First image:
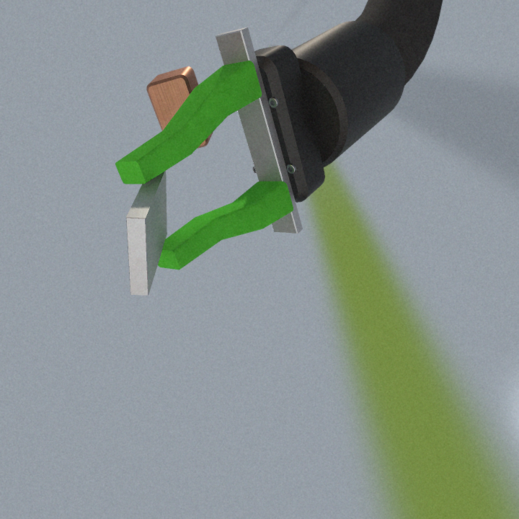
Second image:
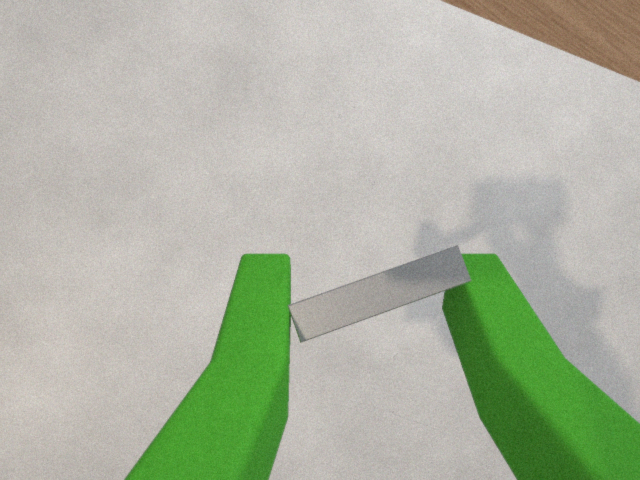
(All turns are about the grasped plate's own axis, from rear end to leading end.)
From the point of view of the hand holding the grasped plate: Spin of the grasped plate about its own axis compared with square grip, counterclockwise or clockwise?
Counterclockwise
